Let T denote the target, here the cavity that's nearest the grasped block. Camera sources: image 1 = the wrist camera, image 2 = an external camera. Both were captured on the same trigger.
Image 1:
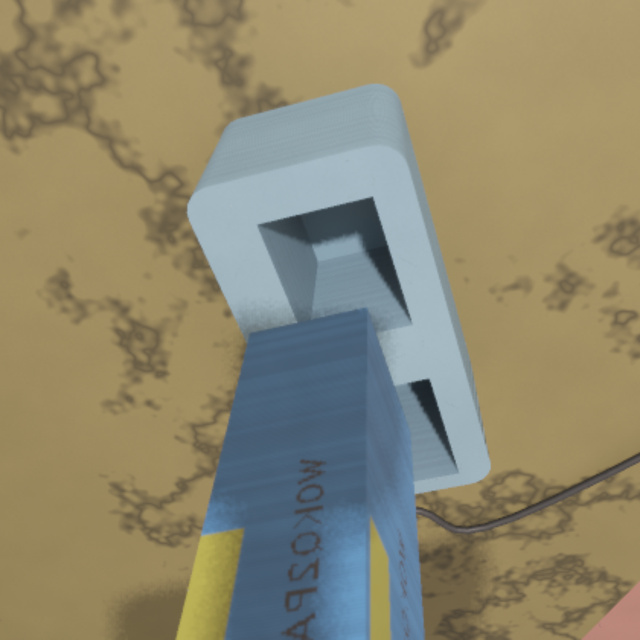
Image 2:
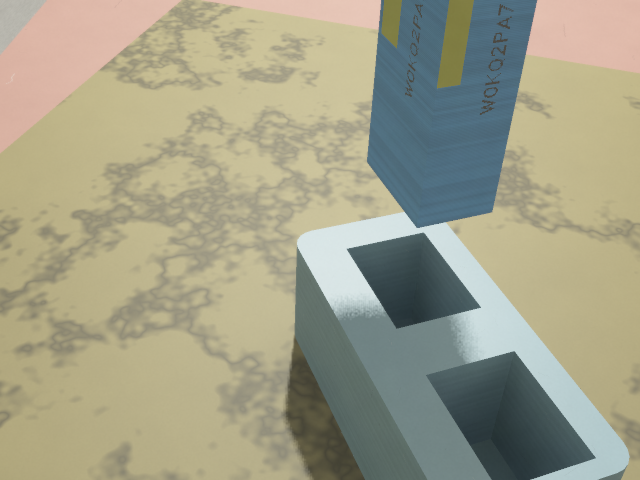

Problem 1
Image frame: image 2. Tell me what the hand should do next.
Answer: It's lined up and straight, so guide it straight in.

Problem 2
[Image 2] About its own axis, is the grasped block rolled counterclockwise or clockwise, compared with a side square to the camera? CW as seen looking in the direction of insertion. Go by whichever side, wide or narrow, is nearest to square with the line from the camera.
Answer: Counterclockwise
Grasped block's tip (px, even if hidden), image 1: (334, 382)
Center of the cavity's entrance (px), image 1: (338, 277)
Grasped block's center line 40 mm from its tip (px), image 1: (322, 564)
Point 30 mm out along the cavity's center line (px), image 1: (332, 356)
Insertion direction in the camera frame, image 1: [0.00, -0.47, 0.88]
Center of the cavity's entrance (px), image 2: (411, 277)
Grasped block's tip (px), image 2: (426, 188)
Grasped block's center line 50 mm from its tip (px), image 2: (449, 33)
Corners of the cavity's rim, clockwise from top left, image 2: (346, 248), (423, 232), (481, 307), (396, 328)
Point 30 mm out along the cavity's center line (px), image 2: (421, 204)
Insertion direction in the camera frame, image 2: [-0.04, 0.78, 0.62]
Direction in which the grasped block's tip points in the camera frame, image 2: [-0.04, 0.78, 0.62]
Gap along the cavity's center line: 36.7 mm
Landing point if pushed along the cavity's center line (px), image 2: (413, 279)
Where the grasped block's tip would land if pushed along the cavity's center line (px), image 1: (340, 280)

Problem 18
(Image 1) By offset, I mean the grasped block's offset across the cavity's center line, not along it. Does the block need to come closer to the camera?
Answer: Yes.

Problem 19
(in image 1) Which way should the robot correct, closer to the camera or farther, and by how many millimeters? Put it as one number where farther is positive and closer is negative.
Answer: -1.0 mm
